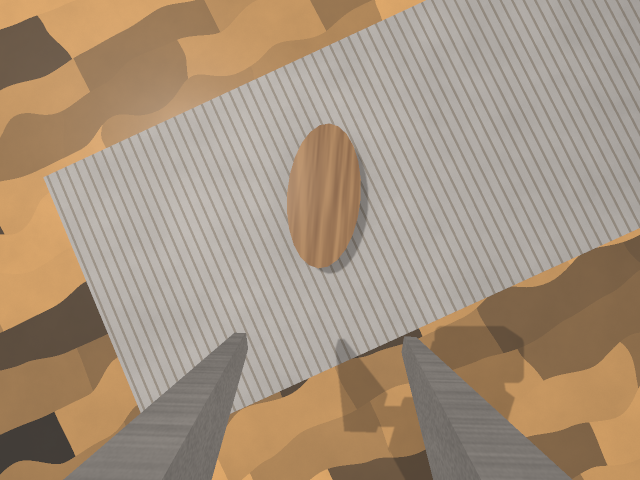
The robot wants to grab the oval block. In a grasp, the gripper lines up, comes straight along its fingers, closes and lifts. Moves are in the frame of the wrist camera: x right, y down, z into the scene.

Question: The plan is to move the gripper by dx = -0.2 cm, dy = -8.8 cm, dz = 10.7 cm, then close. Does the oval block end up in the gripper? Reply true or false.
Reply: true

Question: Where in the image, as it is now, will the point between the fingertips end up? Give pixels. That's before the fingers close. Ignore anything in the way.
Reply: (319, 198)

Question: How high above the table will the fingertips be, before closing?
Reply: 0.9 cm

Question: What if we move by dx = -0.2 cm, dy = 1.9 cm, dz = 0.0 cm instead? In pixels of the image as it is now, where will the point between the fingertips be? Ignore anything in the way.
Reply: (320, 379)

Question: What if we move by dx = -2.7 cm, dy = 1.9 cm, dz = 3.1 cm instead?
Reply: (279, 353)

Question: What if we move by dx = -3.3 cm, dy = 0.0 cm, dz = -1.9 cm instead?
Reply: (247, 360)

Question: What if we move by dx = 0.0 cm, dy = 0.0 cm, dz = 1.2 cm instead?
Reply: (324, 333)

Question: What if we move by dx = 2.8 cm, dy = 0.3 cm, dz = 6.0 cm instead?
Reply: (361, 314)

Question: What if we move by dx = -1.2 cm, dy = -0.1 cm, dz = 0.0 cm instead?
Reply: (301, 339)

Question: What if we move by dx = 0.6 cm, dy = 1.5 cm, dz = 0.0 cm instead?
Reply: (337, 372)

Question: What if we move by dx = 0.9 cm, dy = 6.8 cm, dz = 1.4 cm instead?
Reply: (340, 455)
